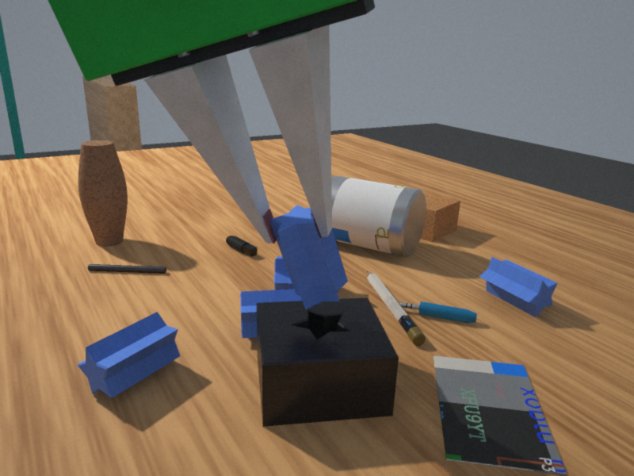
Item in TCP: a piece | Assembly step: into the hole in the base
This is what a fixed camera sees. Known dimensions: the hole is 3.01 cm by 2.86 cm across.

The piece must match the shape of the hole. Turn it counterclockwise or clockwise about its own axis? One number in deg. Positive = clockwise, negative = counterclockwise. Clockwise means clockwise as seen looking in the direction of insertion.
-27
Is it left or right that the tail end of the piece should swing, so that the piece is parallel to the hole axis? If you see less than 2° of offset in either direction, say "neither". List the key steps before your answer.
Leading end at (322,293)
30 mm back along its center line: (306,246)
If it were straight, that would be at (324,242)
The difference has a component of 17.6 px left
At about 1.93 px/mm, that's 17.6 / 1.93 = 9.1 mm
Its tail end leans asin(9.1 / 30) = 18° that way, so its leading end points right
Answer: Right
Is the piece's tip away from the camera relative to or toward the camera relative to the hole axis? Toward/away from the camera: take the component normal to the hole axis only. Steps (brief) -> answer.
Leading end at (322,293), hole at (322,323)
Gap along the axis ≈ 16.8 mm
Pushed straight in, it lands at (321,321)
Its miss has a component of 2.2 px away from the camera
Scale that way ≈ 0.93 px/mm
Offset = 2.2 / 0.93 = 2.4 mm
Answer: Away
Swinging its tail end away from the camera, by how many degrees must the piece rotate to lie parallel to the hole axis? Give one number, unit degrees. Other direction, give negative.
6
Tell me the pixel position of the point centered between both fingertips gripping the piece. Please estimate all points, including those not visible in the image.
(299,237)
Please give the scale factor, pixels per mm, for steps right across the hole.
1.8
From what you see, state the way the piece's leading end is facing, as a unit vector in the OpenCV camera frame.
[0.28, 0.86, 0.42]
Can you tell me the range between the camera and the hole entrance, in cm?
28.7 cm
